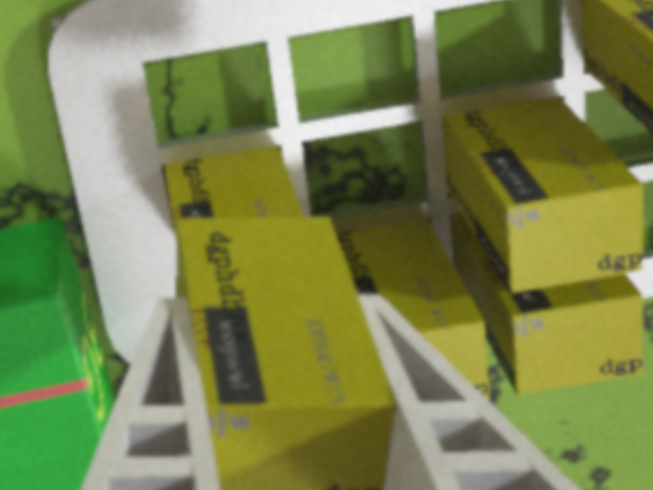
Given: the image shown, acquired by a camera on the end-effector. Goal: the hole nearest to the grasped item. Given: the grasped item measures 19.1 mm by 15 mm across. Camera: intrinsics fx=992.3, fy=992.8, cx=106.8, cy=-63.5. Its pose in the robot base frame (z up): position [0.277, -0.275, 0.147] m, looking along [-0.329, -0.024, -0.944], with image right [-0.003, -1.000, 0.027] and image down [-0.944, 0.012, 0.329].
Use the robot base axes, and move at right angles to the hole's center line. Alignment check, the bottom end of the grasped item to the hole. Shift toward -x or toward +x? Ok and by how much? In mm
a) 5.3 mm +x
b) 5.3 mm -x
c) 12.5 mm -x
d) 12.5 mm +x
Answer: a
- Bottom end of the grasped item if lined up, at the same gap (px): (246, 229)
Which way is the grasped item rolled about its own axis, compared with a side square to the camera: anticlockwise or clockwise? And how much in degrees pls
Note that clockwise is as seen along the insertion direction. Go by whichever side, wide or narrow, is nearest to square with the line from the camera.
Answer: 14.0 degrees clockwise
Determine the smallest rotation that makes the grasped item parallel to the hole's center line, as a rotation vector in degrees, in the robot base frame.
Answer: [0, 3, 0]
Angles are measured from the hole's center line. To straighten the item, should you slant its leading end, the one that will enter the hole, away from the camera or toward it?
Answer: away
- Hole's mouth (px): (211, 95)
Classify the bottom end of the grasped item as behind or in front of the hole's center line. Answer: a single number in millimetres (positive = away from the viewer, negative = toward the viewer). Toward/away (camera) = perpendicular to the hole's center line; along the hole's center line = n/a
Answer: 5.3
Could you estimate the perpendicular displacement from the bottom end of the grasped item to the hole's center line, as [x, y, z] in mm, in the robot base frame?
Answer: [5.3, 0.6, 0.0]
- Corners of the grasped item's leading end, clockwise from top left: (177, 217), (328, 216), (318, 309), (173, 311)
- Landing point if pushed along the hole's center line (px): (214, 124)
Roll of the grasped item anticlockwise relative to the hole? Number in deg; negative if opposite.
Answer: -10.7
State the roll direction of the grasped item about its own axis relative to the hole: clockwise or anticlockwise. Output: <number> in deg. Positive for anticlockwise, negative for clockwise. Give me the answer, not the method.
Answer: -10.7
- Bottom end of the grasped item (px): (249, 264)
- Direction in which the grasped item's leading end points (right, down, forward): [-0.03, -0.37, 0.93]
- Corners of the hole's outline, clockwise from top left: (141, 62), (267, 39), (279, 127), (158, 149)
